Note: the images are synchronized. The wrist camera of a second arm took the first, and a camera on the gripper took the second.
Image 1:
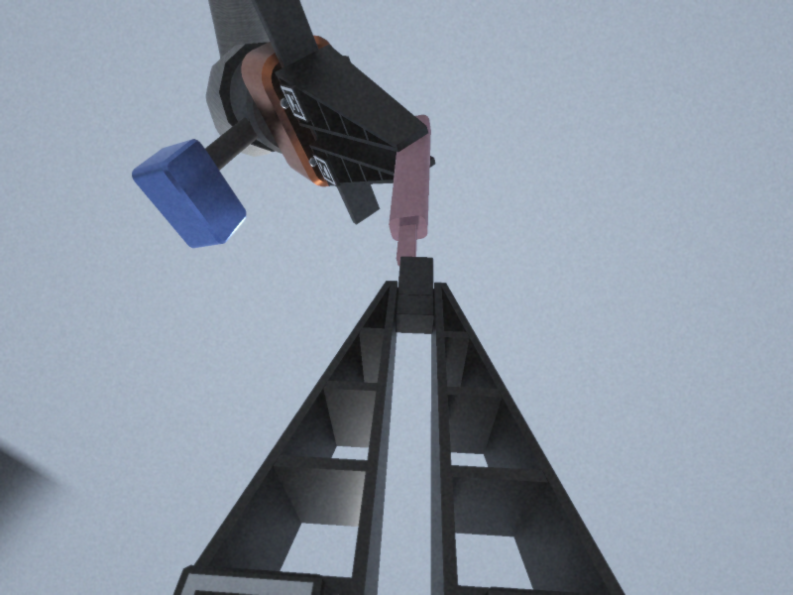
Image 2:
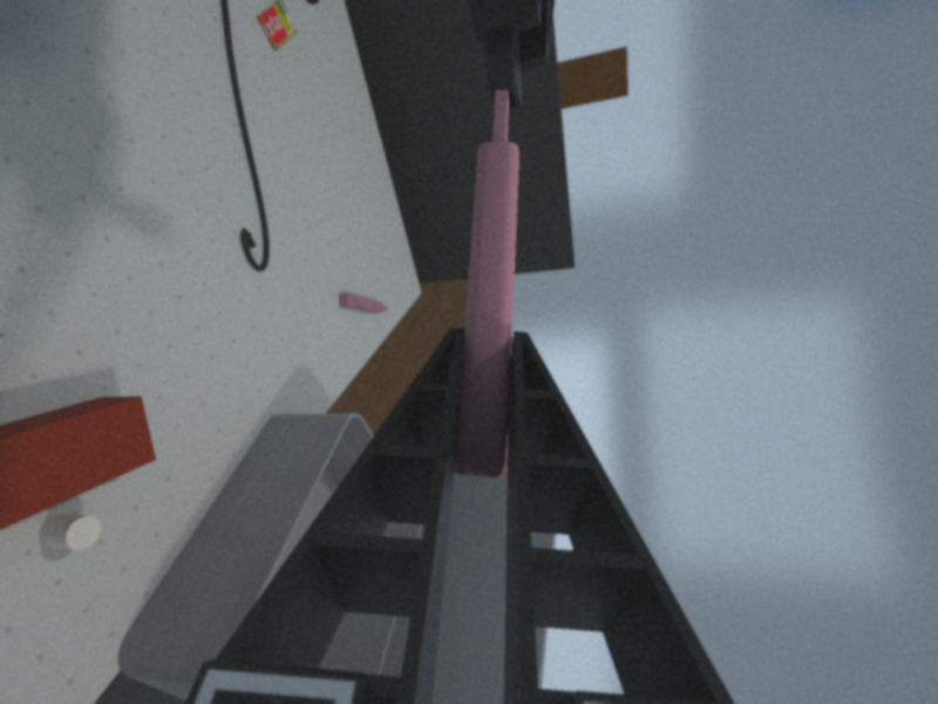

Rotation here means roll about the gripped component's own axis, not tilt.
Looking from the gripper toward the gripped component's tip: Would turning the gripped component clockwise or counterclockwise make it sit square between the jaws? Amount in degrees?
5° clockwise
